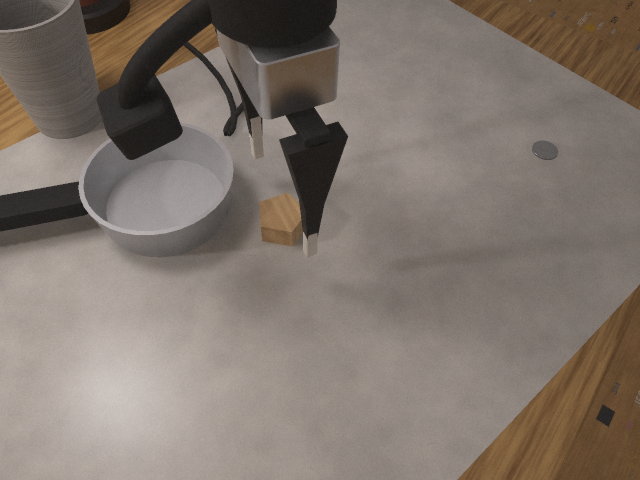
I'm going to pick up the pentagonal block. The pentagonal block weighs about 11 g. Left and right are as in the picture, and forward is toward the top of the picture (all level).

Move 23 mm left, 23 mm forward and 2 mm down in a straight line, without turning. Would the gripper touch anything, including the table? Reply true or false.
false
